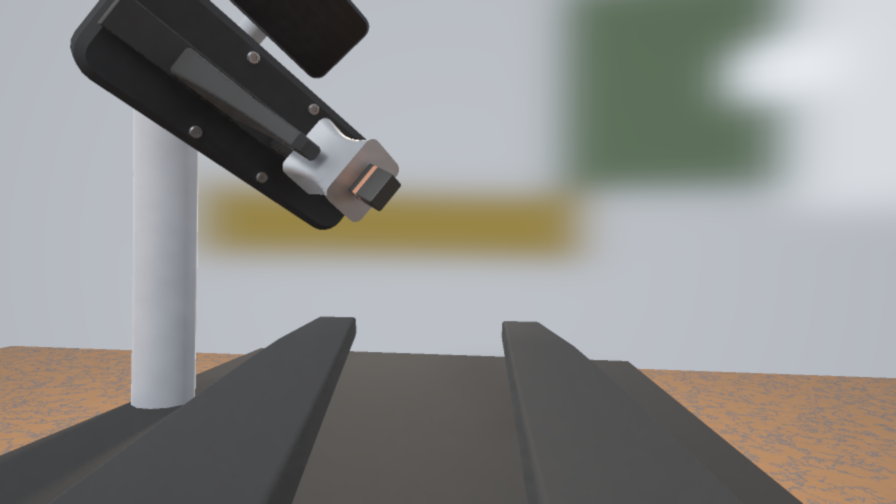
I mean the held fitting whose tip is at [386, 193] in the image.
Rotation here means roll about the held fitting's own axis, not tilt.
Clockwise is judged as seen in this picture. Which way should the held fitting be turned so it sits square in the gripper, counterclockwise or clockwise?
Counterclockwise
